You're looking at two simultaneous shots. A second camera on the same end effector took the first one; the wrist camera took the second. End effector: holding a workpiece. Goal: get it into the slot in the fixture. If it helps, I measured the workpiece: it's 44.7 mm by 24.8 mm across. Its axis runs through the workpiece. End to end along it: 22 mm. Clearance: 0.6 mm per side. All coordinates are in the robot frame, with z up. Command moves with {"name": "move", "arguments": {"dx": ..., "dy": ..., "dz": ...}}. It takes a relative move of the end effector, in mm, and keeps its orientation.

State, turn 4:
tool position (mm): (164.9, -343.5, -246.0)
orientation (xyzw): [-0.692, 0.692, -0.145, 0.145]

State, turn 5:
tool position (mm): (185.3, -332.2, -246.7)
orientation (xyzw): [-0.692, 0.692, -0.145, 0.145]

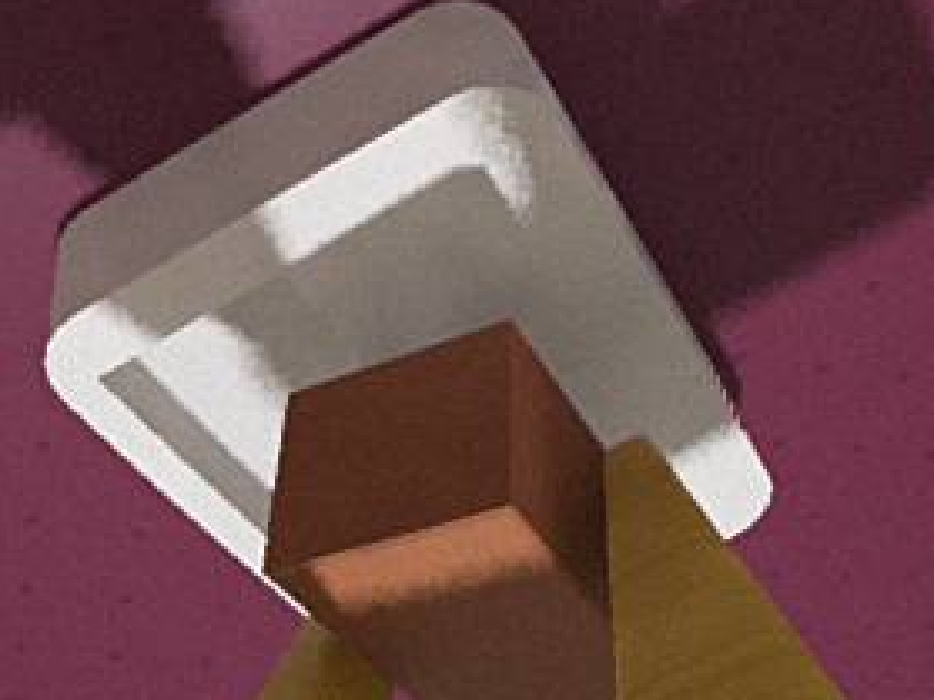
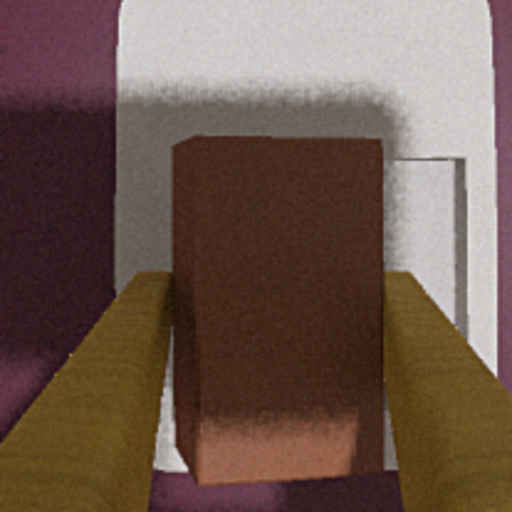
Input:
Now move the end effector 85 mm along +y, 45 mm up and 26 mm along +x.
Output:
{"name": "move", "arguments": {"dx": 26.0, "dy": 85.0, "dz": 45.0}}
